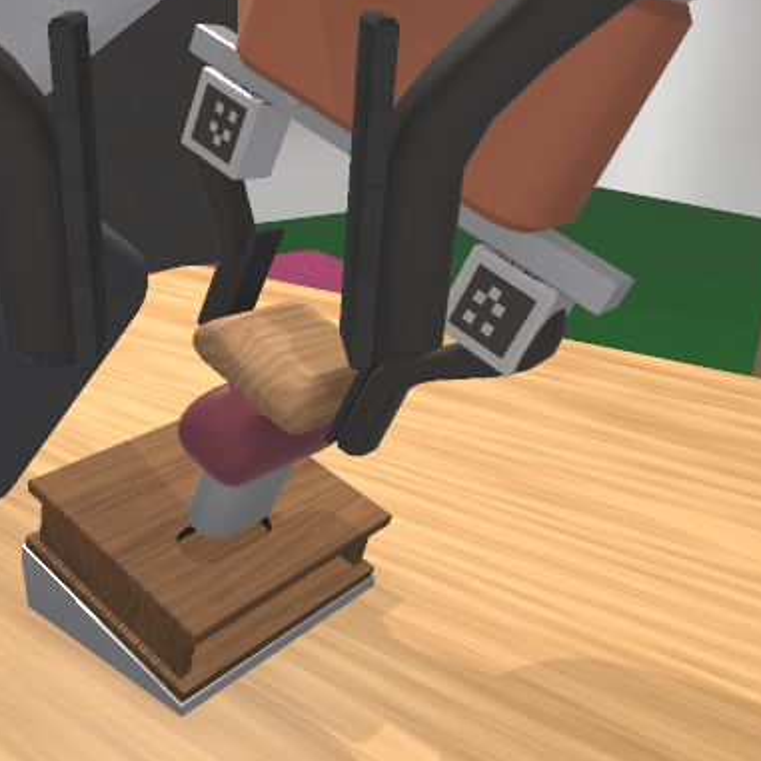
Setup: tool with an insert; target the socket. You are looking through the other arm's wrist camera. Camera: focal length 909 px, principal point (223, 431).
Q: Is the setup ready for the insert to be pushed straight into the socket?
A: Not yet. Tilt the insert's tail end 9.3 deg left, pivoting on its tip. Shift the insert 3.3 mm toward the camera. Then slide it straight in.

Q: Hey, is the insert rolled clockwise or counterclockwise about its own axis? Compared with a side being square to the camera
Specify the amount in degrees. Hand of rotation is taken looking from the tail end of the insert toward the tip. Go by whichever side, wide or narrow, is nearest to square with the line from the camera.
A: Clockwise, 29.0 deg

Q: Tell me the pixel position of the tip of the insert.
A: (229, 512)

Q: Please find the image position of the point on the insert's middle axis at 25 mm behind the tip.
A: (262, 436)

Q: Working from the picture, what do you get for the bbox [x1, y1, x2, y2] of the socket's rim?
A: [176, 504, 270, 563]

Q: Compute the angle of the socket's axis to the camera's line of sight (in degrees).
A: 48.7 deg

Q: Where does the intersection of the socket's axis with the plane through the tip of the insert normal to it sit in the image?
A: (227, 520)

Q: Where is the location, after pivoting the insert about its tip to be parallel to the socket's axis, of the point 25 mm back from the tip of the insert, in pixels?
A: (246, 431)
